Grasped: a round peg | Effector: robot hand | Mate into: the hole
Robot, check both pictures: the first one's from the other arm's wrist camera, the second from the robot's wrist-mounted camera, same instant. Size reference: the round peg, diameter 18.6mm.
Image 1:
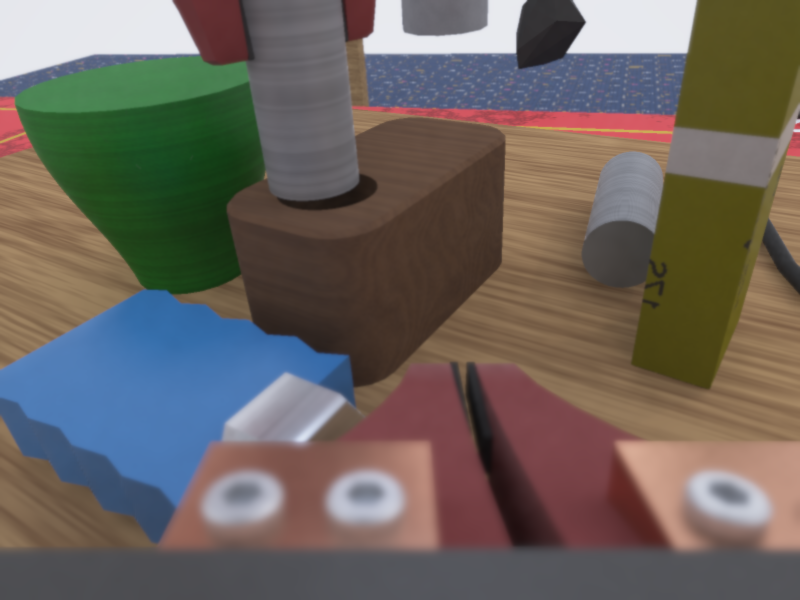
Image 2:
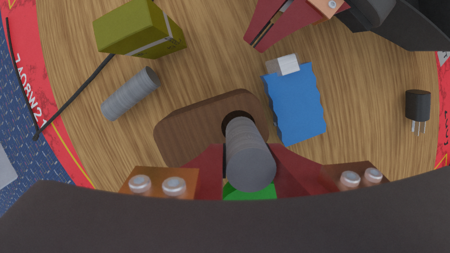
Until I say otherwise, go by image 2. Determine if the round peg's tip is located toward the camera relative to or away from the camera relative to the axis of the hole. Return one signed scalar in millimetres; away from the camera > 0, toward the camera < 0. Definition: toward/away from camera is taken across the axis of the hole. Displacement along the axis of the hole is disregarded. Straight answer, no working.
2.6
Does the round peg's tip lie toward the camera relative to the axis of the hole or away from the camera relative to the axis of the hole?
away
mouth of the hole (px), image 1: (327,189)
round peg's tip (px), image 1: (314,182)
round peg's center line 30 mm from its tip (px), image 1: (291,25)
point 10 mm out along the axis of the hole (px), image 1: (321,142)
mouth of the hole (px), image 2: (238,127)
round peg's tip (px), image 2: (241,131)
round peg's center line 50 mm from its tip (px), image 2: (251,171)
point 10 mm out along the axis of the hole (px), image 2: (239,132)
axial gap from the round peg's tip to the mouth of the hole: 1.4 mm
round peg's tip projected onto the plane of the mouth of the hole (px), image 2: (240,130)
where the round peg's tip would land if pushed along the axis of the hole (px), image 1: (315,188)
